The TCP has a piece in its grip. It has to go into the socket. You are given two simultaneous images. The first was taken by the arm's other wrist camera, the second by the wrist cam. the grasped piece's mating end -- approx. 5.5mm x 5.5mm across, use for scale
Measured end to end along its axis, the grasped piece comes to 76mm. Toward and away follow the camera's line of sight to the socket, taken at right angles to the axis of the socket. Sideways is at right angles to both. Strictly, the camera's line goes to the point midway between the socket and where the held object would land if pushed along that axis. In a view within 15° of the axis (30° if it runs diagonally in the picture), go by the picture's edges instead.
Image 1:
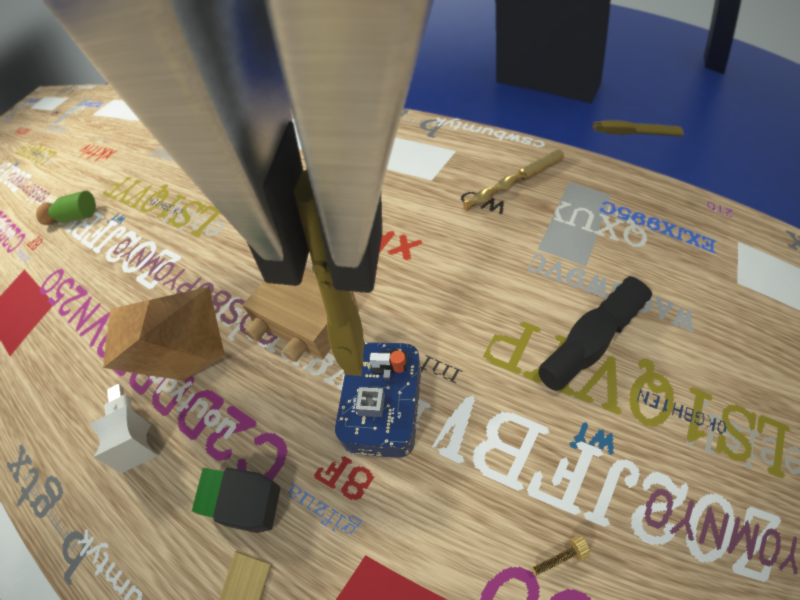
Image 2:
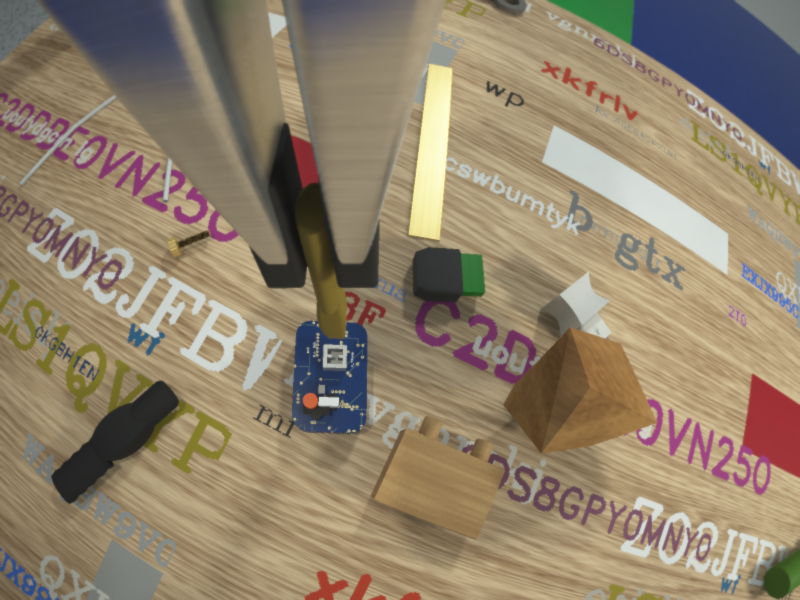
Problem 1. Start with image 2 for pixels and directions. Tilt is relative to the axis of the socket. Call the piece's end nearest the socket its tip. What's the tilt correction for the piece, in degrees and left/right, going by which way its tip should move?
5° left
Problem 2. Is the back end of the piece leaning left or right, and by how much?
Left, 5°
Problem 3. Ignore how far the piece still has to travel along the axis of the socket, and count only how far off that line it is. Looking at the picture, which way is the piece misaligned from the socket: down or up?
Up
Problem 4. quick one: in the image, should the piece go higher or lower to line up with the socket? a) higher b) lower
b
